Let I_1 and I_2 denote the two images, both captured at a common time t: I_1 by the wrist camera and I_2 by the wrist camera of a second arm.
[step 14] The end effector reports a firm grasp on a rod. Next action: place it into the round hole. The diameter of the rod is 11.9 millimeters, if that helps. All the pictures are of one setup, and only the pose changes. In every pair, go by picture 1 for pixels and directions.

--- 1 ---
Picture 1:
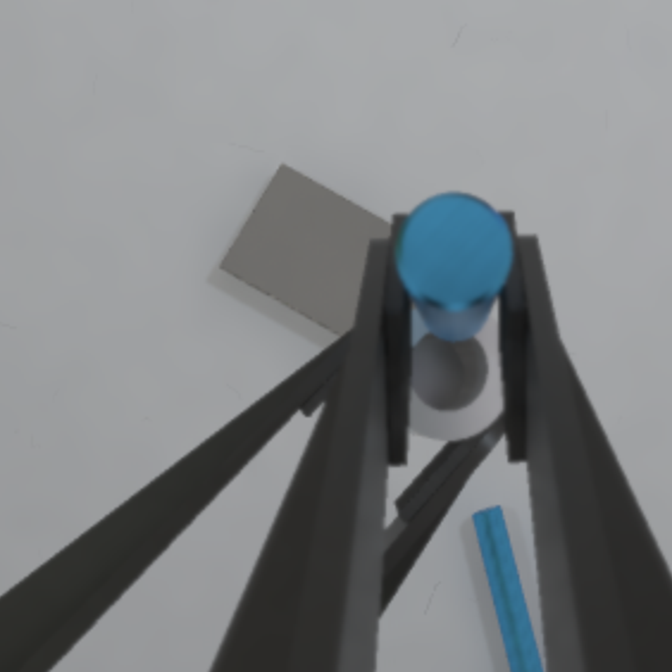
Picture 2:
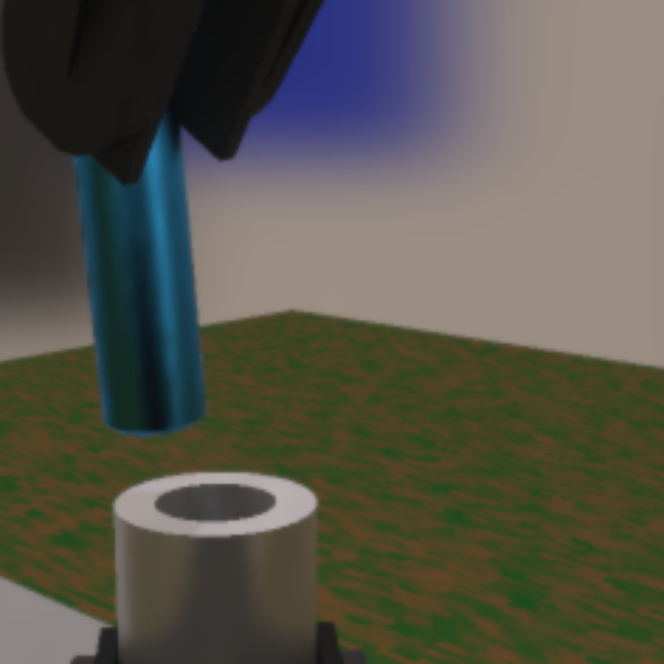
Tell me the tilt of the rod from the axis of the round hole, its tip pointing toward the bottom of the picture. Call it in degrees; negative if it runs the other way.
-1

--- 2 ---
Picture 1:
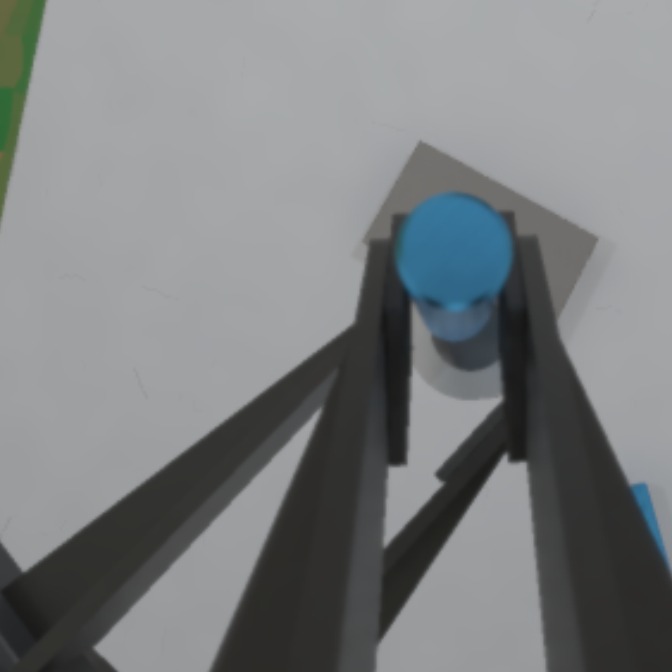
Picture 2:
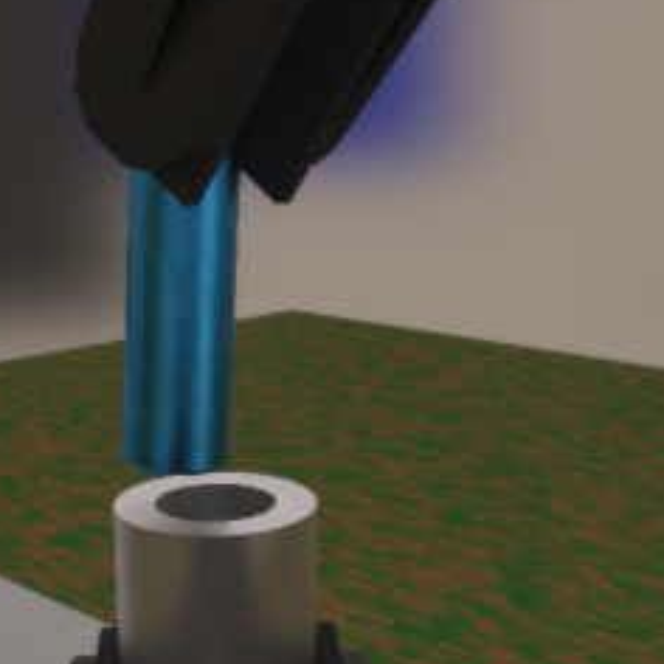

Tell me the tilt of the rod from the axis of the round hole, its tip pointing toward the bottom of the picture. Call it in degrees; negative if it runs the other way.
0

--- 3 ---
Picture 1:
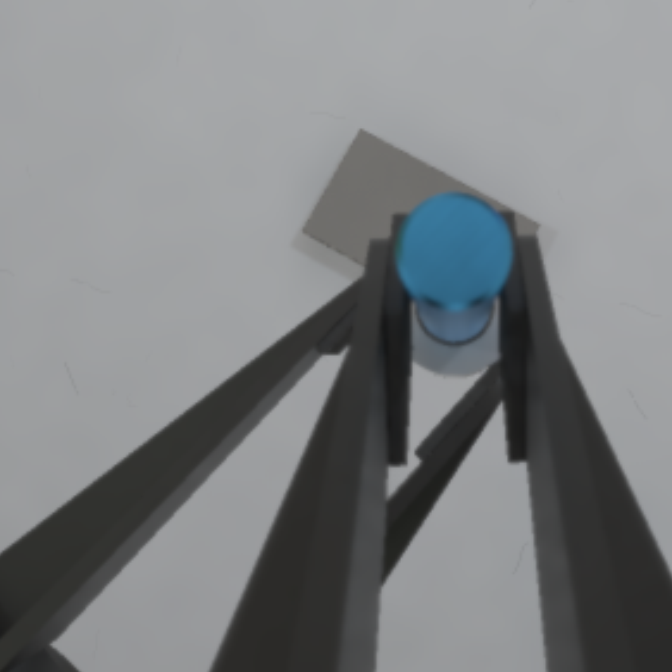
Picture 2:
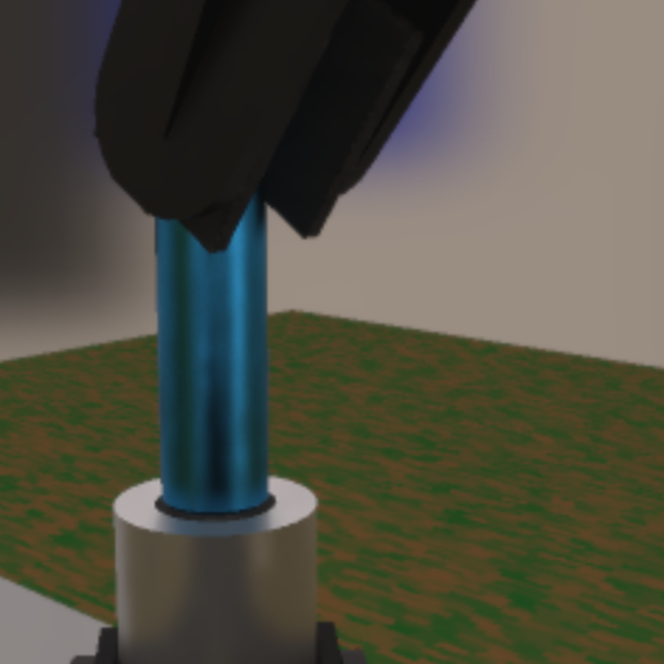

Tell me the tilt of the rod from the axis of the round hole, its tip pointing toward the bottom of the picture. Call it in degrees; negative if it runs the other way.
0

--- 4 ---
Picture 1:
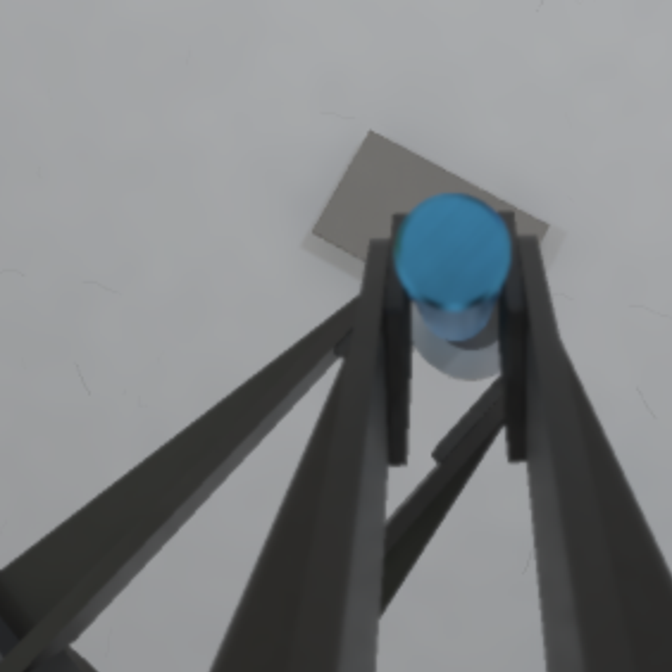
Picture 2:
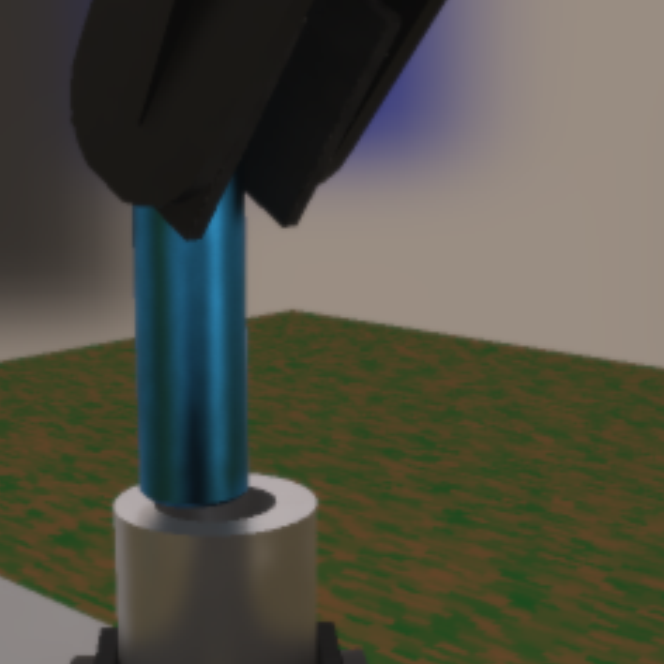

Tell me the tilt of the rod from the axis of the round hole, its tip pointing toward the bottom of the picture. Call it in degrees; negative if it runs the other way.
0

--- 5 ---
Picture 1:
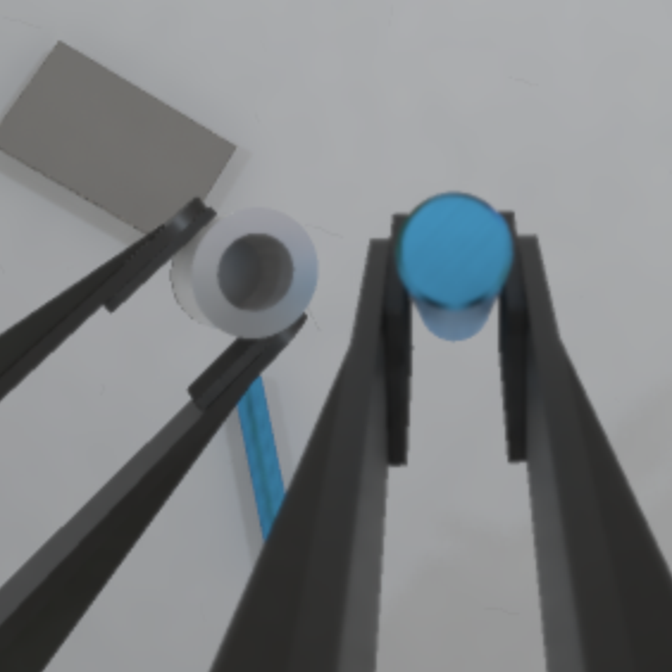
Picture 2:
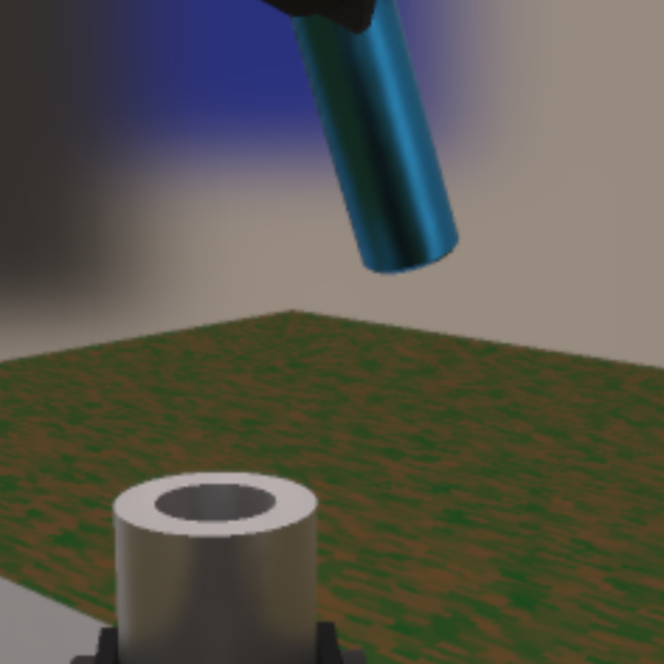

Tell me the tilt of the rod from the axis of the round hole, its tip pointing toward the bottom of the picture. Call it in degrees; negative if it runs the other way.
5
